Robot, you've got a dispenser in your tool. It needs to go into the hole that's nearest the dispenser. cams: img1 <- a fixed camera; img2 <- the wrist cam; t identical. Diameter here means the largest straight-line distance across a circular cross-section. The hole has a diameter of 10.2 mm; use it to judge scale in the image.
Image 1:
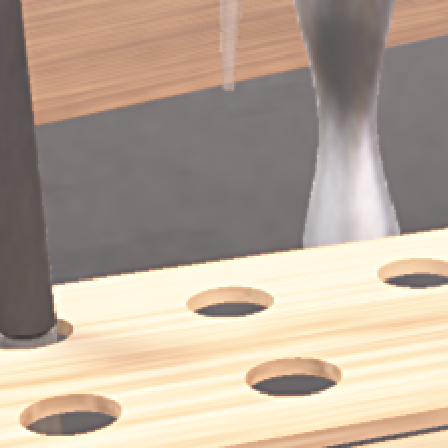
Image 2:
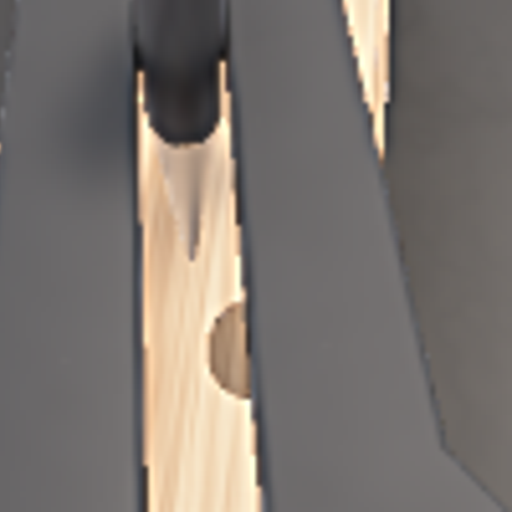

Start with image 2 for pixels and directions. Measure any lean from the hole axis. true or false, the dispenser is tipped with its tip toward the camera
false
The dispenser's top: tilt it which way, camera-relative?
Away from the camera.
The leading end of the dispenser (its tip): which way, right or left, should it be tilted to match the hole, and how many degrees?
Right, 3°
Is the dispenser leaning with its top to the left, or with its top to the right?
Top to the right
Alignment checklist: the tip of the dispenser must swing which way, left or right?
right
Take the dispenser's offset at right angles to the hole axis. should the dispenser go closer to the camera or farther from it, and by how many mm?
closer to the camera, 1 mm
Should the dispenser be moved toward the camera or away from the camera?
toward the camera
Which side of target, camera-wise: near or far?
Far.
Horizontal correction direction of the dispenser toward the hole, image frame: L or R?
R
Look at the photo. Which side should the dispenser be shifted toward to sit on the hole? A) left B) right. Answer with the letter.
B
